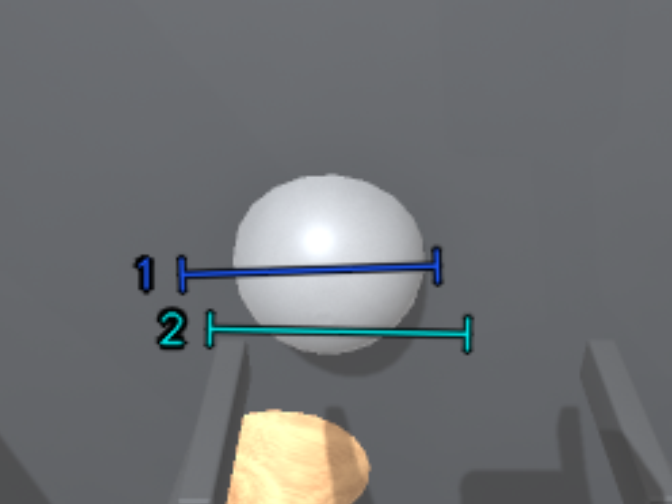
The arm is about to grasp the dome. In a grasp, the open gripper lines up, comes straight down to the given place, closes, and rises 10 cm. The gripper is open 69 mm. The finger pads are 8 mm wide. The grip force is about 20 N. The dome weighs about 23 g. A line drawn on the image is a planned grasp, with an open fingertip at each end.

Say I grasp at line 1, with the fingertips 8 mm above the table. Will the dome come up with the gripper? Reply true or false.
true
